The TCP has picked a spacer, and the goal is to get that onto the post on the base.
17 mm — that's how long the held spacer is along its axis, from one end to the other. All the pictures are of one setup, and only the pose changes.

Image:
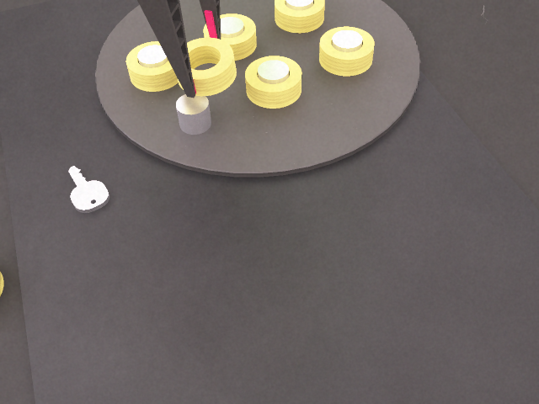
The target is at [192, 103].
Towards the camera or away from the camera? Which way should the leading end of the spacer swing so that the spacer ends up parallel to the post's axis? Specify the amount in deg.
Towards, 4°
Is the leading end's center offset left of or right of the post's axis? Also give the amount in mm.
Right, 15 mm
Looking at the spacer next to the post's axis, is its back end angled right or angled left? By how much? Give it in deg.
Left, 4°

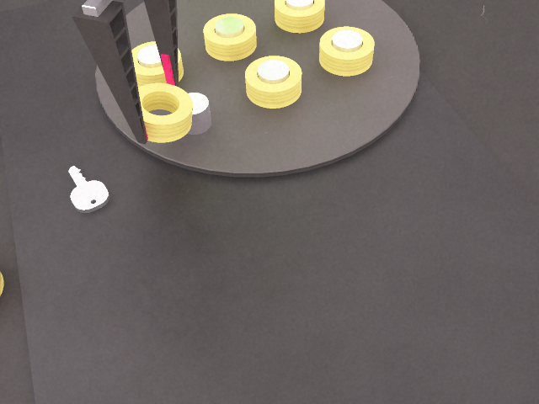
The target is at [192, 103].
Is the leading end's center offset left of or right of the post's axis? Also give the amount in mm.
Left, 26 mm
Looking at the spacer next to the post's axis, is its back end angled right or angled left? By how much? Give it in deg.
Right, 10°
